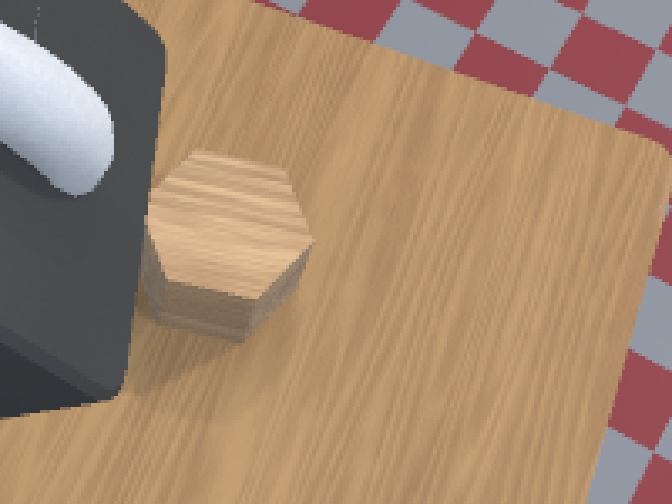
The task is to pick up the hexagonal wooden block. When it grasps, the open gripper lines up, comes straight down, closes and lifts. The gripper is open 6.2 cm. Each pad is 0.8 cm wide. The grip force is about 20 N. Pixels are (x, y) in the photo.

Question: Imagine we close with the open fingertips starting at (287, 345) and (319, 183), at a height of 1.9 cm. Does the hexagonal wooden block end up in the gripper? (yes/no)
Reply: no
